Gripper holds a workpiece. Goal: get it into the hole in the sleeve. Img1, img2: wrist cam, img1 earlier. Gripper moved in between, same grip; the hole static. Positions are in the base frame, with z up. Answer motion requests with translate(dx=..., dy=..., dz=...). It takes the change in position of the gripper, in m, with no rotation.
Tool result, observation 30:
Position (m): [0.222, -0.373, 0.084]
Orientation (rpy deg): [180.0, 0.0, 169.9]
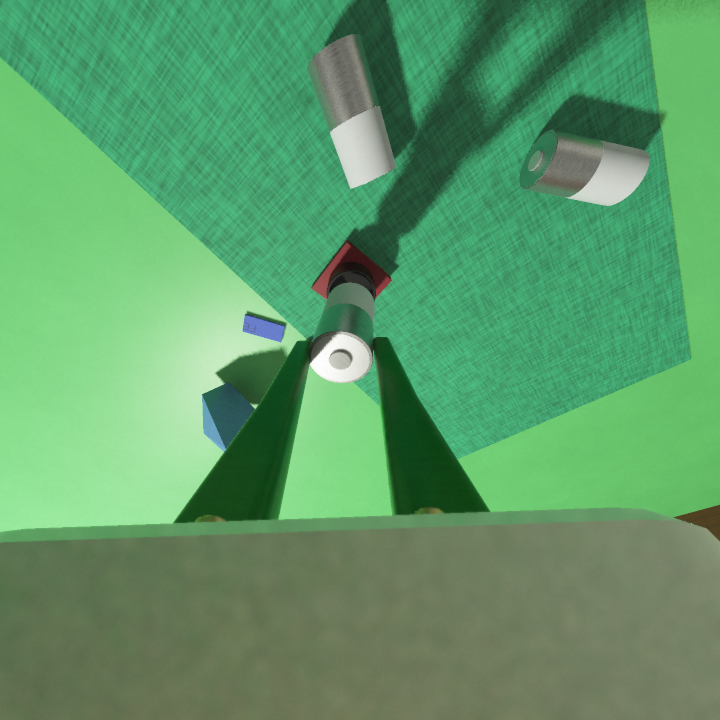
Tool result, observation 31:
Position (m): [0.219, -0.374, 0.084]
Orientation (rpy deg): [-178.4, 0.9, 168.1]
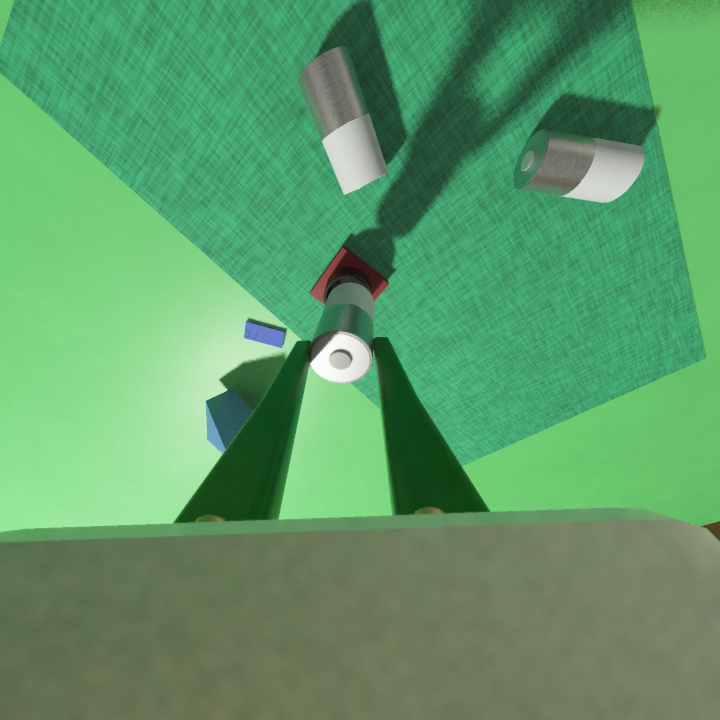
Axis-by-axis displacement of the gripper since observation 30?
[-0.003, -0.001, 0.000]

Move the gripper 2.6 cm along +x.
translate(dx=0.026, dy=0.000, dz=0.000)
